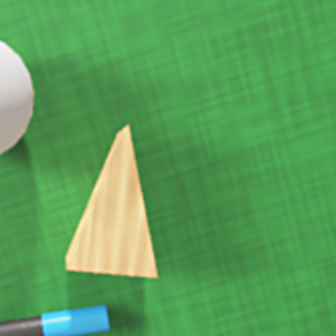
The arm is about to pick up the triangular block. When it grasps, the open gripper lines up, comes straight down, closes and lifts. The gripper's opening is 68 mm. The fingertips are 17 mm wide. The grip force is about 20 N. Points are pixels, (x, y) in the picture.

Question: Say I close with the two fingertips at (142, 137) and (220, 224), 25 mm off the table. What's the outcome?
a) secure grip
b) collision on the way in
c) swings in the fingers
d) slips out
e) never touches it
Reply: b
